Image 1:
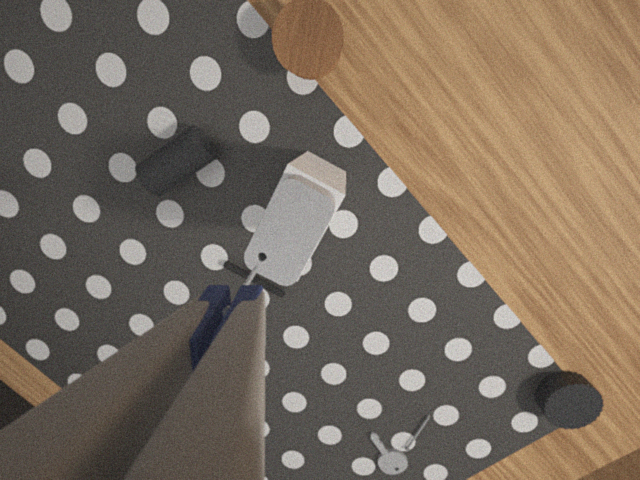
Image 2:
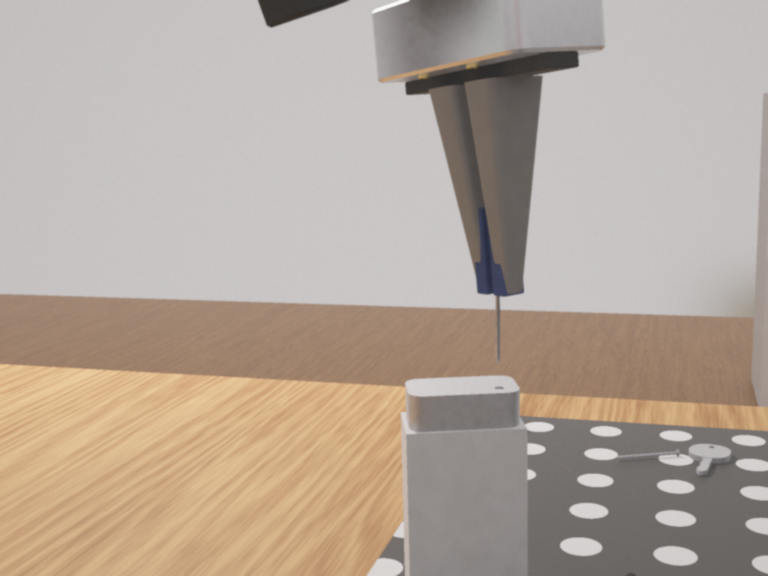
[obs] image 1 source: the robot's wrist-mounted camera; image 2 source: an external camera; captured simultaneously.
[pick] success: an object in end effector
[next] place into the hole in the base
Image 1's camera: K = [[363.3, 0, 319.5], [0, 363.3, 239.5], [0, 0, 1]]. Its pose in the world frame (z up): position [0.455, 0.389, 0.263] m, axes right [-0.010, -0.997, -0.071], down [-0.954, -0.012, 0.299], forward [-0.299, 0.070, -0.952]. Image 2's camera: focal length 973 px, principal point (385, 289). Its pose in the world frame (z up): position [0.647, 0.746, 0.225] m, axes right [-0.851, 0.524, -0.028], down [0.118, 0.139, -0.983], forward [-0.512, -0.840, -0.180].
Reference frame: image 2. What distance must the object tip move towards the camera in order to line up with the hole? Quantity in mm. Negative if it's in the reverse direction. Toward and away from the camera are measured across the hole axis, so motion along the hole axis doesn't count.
0.5
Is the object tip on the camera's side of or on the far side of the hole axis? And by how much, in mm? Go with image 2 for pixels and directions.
far side, 0.5 mm
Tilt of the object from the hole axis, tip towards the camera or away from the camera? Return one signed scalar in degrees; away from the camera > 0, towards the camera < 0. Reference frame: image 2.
0
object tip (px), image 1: (258, 265)
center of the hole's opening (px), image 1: (261, 257)
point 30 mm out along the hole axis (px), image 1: (244, 283)
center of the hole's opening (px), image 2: (499, 387)
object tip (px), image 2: (498, 364)
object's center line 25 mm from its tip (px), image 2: (497, 306)
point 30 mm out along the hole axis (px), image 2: (499, 319)
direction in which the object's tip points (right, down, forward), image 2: [0.03, 0.98, 0.17]
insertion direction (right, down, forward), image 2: [0.03, 0.98, 0.18]
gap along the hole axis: 10.4 mm
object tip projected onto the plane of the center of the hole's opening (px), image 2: (498, 387)
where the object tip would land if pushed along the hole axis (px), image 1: (263, 256)
